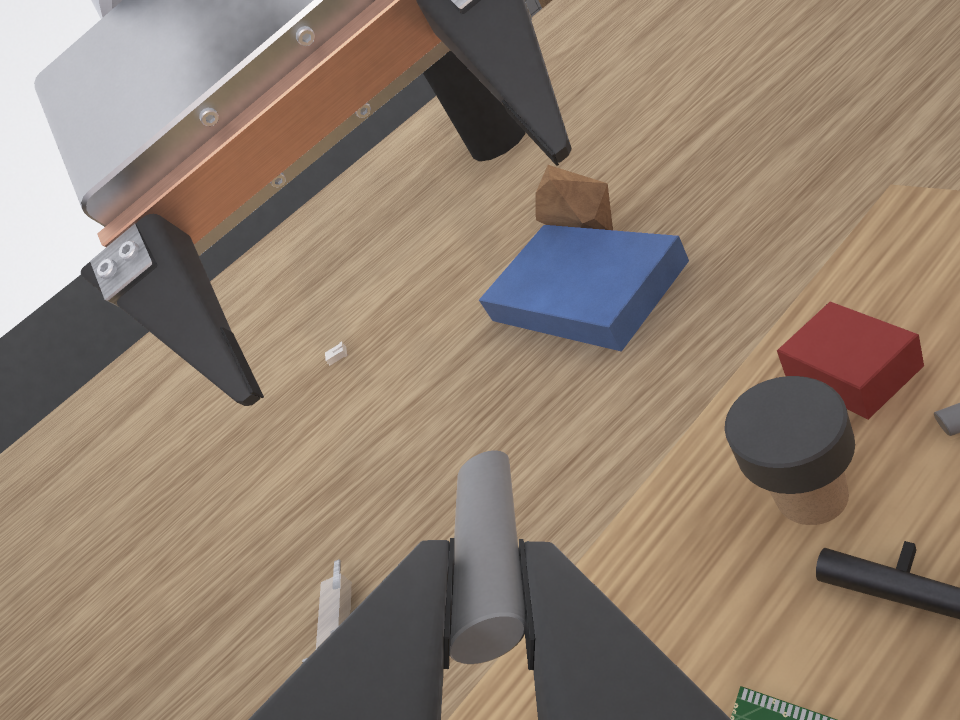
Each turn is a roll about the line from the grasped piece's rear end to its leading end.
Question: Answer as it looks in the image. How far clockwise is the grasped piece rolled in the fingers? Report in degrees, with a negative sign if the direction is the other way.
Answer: -31.5
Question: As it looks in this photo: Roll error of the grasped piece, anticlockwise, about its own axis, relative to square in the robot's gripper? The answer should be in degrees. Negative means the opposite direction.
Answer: 31.5
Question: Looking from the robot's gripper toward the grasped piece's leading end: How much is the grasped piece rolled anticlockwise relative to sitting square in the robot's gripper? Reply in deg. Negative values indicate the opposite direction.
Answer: 31.5
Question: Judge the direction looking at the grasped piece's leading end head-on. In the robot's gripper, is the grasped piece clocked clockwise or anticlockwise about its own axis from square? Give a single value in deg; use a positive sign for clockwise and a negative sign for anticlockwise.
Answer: 31.5
